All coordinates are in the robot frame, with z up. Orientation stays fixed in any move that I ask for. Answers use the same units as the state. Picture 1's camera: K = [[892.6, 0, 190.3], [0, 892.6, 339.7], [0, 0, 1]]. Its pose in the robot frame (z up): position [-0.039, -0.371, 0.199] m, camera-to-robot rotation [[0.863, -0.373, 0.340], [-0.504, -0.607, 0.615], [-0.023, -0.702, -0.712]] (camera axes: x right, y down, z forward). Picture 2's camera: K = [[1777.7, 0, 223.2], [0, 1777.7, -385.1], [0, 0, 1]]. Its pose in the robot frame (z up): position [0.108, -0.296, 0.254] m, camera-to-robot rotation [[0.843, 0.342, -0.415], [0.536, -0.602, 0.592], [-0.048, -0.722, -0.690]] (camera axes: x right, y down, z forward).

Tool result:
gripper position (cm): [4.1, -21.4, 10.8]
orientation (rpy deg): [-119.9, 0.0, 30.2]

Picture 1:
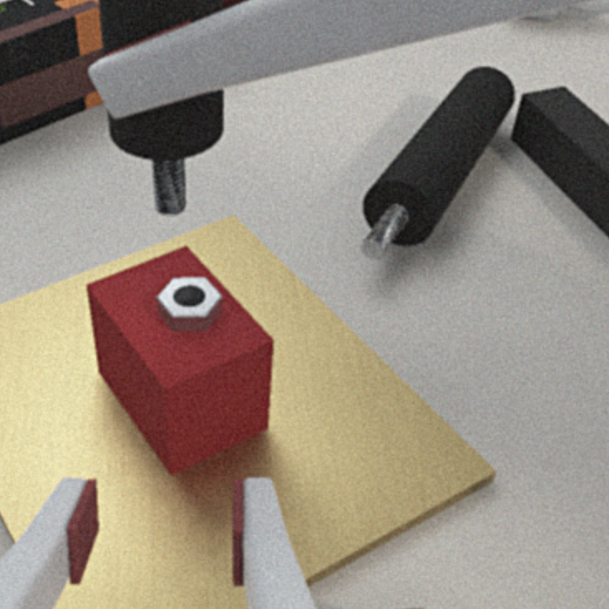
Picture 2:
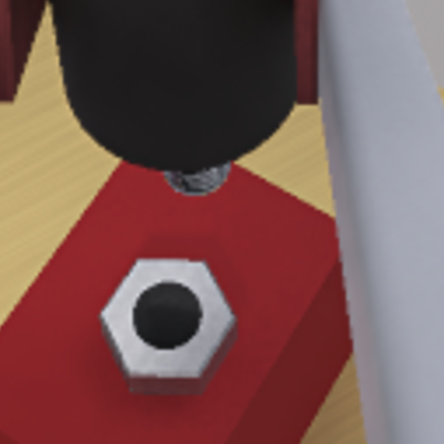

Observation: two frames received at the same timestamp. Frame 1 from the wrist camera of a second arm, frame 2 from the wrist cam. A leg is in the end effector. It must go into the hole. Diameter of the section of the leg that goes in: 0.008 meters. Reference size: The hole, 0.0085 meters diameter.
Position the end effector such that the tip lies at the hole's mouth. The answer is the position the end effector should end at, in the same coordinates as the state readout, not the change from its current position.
[4.1, -22.2, 8.6]
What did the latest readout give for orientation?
[-119.9, 0.0, 30.2]
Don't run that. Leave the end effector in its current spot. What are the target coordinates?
[4.1, -21.4, 10.8]
